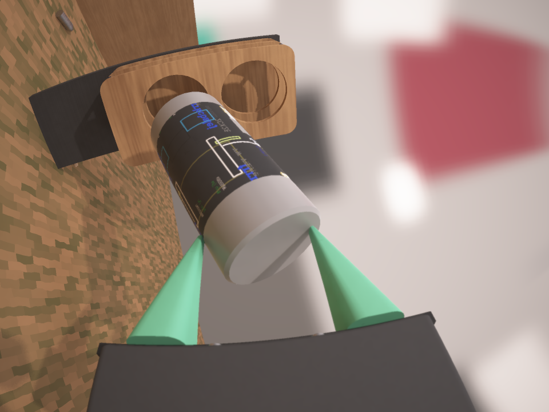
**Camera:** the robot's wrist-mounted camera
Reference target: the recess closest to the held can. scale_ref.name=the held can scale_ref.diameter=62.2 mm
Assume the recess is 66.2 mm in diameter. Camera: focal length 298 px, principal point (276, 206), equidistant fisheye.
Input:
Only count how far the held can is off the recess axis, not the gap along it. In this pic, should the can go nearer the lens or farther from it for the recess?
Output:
Farther
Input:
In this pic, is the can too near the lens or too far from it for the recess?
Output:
Too near
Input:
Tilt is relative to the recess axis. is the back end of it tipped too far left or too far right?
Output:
right
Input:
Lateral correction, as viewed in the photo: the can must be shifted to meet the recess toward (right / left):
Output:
Left
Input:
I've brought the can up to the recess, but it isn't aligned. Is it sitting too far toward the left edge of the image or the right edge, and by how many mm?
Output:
The right edge, 10 mm
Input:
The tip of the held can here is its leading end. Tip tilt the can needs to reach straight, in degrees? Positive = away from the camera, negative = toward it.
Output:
+10°
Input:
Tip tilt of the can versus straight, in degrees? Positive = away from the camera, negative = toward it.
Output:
-10°
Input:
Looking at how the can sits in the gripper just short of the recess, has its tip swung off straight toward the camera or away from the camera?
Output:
Its tip has swung 10° toward the camera.
